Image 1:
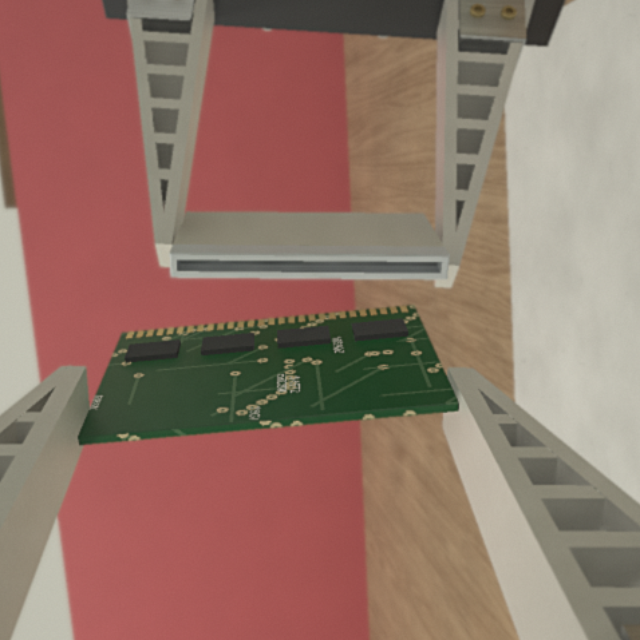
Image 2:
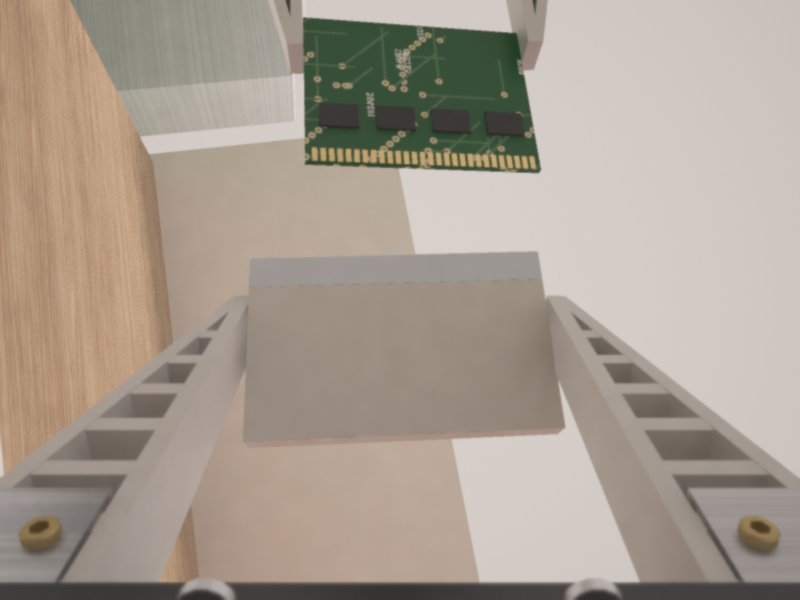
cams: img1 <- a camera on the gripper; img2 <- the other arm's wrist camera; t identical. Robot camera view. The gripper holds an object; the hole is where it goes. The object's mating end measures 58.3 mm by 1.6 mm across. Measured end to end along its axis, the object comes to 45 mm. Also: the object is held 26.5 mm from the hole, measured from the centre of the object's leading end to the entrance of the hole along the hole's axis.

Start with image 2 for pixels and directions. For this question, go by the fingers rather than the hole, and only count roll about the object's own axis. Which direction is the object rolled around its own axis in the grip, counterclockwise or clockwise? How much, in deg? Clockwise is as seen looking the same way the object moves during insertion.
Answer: Counterclockwise, 6°

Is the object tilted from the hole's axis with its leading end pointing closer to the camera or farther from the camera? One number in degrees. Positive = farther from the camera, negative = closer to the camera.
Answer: 0

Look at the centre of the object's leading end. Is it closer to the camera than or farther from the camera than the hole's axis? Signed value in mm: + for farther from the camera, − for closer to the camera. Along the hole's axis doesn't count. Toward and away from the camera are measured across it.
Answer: +4

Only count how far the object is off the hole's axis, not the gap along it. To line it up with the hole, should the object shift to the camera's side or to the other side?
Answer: the camera's side

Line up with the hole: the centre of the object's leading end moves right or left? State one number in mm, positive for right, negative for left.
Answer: -9

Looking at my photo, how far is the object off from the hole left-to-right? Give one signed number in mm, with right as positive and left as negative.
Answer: +9 mm

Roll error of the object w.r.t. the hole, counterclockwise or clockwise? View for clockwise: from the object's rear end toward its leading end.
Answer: Counterclockwise

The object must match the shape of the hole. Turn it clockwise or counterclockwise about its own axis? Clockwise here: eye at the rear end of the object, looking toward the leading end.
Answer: Clockwise
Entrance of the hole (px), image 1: [309, 266]
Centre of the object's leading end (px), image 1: [267, 321]
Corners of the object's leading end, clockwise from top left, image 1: [126, 331], [409, 304], [409, 312], [127, 338]
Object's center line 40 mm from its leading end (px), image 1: [267, 409]
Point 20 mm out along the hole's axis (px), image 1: [312, 295]
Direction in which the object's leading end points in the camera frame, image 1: [0.00, -0.40, 0.92]
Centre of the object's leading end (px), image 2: [426, 167]
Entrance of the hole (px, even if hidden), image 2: [395, 259]
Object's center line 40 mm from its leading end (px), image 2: [413, 42]
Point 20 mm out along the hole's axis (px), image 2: [391, 183]
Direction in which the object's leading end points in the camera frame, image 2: [0.07, 0.92, -0.40]
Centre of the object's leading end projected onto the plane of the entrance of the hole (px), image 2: [434, 265]
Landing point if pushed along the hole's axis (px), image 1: [268, 280]

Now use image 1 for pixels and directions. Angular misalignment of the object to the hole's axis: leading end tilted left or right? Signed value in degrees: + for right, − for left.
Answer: -1

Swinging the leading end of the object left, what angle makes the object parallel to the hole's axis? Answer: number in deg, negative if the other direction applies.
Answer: -1

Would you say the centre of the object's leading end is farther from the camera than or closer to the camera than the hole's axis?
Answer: Farther

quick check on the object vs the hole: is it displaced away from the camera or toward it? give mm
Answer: away from the camera, 3 mm
